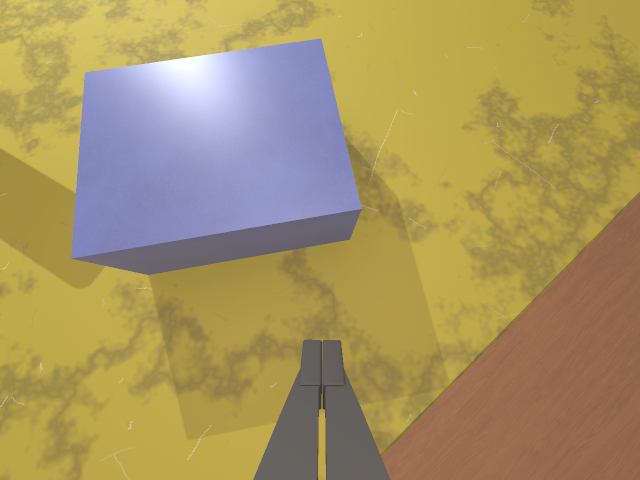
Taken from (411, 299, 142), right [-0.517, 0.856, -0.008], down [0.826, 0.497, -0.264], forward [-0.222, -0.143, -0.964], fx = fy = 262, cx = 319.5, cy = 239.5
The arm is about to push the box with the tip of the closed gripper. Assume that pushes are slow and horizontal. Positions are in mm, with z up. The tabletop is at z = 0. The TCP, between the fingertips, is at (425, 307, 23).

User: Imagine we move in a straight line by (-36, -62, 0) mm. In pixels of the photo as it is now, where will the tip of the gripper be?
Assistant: (251, 211)

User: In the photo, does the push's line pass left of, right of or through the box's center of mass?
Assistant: Through it

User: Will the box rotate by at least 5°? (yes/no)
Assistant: no
